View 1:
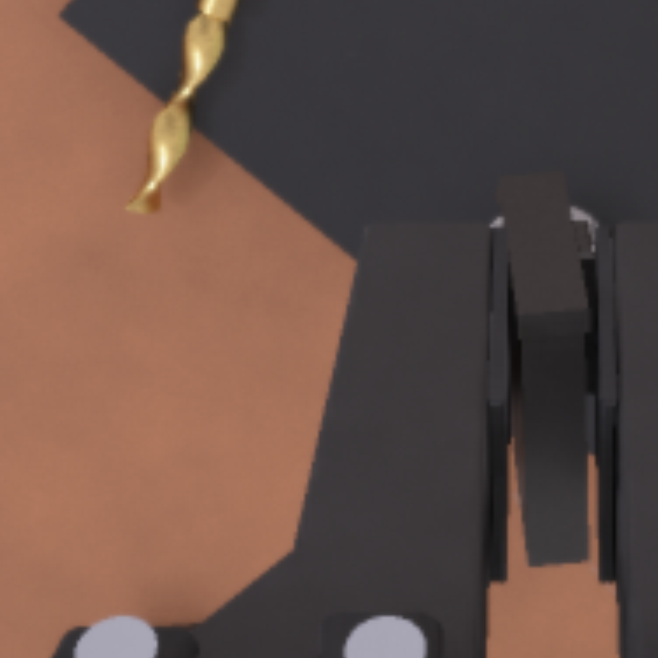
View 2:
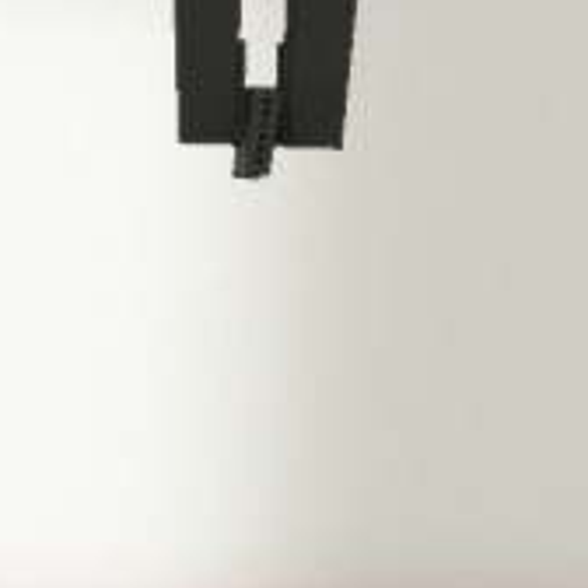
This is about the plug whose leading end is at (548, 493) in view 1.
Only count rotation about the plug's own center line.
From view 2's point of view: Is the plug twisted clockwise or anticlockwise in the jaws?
clockwise

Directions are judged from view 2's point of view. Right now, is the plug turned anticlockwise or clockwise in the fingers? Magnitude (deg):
clockwise, 6°

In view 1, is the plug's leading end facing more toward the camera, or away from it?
away

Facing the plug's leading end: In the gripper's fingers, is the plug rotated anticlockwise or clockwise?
clockwise

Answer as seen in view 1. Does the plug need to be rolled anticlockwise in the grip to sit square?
no
